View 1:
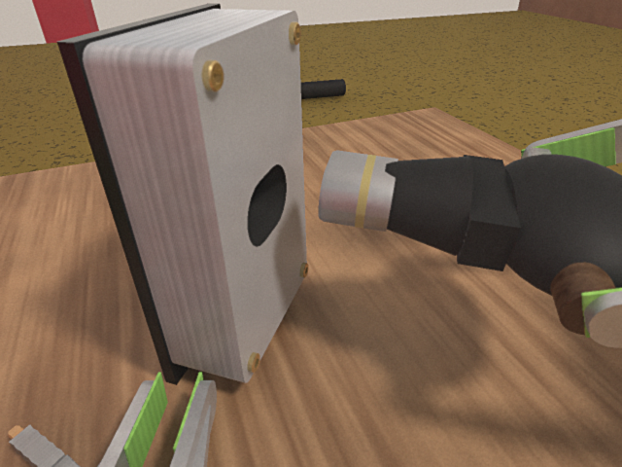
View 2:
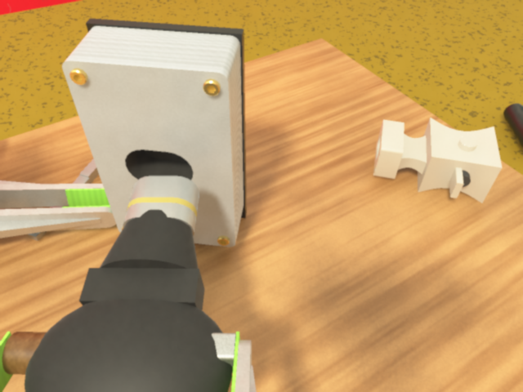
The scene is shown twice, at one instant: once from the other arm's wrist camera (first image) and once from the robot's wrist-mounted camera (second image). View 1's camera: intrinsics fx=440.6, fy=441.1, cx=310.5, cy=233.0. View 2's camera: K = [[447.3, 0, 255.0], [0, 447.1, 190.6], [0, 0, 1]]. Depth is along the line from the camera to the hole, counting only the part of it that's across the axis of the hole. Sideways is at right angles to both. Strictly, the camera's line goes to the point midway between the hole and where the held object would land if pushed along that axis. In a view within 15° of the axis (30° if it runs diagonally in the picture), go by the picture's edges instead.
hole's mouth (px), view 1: (268,204)
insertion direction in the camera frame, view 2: [0.14, -0.72, 0.68]
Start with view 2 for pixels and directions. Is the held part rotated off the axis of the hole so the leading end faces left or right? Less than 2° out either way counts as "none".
left
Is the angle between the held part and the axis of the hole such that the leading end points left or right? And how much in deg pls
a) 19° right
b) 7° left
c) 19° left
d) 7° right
b
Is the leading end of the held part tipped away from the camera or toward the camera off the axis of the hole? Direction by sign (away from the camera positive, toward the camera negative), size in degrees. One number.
-2
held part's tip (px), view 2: (167,189)
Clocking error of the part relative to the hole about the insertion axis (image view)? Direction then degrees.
CCW 2 deg
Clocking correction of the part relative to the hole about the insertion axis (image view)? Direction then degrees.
CW 2 deg
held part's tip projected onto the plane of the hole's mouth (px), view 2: (177,162)
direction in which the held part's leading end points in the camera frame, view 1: [-0.97, -0.17, 0.15]
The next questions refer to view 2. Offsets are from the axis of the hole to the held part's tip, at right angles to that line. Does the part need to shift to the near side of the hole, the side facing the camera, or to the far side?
far
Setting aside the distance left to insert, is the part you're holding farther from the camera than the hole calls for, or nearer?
Nearer
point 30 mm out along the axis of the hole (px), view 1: (372,220)
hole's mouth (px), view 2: (159,168)
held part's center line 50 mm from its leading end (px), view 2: (140,316)
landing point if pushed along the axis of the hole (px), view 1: (278,177)
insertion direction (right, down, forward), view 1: [-0.95, -0.16, 0.27]
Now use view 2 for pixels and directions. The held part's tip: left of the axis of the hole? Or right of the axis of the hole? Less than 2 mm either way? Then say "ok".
right
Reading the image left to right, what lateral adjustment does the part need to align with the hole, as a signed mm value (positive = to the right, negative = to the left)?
-5.7 mm
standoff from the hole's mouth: 14.9 mm
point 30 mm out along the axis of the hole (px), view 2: (135,225)
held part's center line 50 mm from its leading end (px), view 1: (509,212)
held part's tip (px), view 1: (326,184)
